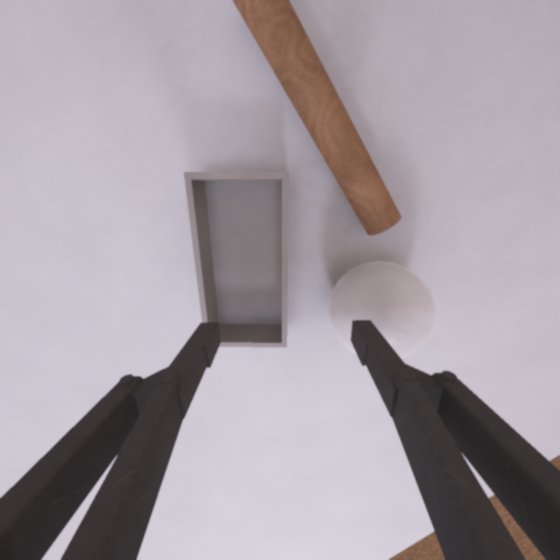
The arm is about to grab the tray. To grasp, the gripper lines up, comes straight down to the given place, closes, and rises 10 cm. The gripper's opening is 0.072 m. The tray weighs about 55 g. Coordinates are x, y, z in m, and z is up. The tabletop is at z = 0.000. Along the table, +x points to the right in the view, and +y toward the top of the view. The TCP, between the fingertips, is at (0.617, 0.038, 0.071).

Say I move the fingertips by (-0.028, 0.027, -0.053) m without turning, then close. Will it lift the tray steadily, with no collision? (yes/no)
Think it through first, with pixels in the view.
Open fingertips: (196, 260) and (296, 258)
Their height above the table: 0.018 m
Way in: clear.
The fingers overlap it by 0.013 m from their tips.
Width at the pads: 0.062 m
Once gripped, the pads press on it head-on.
Weight: about 55 g
Center of mass: (245, 262), 0.005 m horizontally from the middle of where it's gripped
The pads can hold that.
Answer: yes

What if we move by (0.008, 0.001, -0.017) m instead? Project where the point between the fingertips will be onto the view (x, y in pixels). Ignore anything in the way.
(297, 315)

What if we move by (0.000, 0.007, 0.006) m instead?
(285, 324)

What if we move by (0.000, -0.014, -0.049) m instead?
(284, 313)

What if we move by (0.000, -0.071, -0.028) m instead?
(284, 393)
